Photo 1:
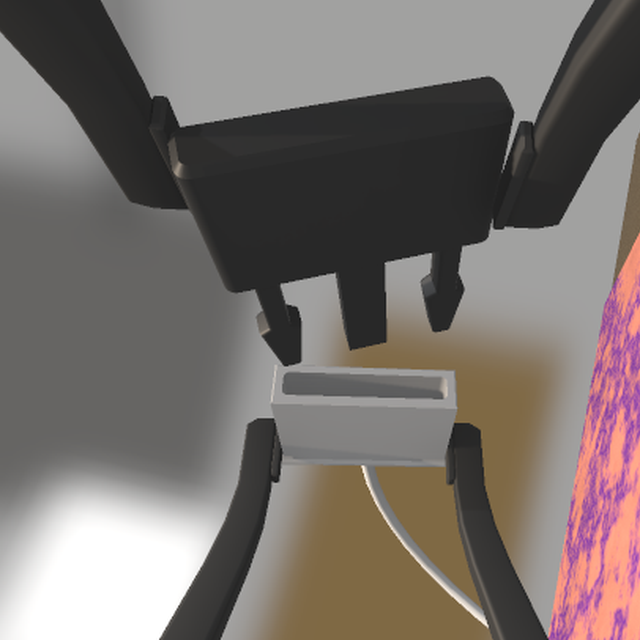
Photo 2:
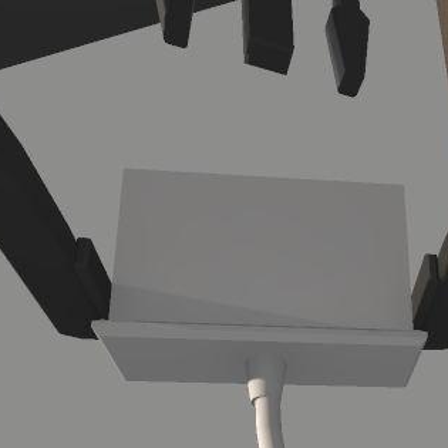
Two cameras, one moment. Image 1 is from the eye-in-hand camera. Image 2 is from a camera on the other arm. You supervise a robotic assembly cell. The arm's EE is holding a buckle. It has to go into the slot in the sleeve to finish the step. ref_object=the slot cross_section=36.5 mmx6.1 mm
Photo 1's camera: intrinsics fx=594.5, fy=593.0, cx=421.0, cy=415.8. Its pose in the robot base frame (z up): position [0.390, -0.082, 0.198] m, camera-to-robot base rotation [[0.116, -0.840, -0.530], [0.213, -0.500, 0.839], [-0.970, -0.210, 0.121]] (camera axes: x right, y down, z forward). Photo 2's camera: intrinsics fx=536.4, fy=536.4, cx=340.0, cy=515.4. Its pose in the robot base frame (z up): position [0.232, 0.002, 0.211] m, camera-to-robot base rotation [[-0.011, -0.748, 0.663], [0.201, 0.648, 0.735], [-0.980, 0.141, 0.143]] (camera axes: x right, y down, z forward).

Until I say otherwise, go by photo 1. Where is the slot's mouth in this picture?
(365, 385)
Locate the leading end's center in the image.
(365, 337)
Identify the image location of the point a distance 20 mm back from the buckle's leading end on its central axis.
(359, 270)
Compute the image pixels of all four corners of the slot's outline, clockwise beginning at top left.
(283, 371), (446, 376), (447, 399), (281, 394)
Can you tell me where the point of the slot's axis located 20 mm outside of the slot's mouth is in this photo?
(366, 328)
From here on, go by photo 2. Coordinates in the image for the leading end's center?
(268, 58)
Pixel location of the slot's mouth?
(268, 203)
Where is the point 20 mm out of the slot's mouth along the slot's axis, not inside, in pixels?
(270, 103)
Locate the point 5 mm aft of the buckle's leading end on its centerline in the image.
(267, 31)
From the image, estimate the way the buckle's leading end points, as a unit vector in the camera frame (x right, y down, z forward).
[0.06, 0.99, -0.12]
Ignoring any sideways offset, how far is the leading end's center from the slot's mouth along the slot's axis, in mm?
23 mm
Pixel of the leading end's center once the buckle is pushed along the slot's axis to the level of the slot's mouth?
(267, 177)
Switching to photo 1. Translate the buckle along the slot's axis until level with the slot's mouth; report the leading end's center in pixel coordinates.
(365, 403)
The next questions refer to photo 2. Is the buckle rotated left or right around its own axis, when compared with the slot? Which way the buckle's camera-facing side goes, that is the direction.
right
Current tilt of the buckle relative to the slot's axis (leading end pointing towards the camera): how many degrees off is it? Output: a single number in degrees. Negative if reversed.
-7
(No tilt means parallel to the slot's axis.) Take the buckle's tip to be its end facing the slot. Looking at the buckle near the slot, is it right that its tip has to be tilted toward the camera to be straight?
Yes
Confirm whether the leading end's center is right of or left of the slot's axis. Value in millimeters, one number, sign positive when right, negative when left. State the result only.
0
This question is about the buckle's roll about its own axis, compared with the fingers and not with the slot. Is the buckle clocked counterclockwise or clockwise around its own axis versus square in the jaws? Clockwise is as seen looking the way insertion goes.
counterclockwise
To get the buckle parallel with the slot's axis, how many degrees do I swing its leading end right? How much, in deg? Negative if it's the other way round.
-3
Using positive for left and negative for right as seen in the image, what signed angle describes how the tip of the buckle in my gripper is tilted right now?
-3°
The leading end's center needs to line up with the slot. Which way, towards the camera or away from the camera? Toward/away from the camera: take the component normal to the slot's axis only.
away
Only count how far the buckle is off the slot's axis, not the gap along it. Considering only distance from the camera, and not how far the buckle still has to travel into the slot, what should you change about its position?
Move it farther from the camera
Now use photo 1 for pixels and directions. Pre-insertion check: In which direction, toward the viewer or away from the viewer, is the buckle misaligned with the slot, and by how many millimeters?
Toward the viewer, 5 mm
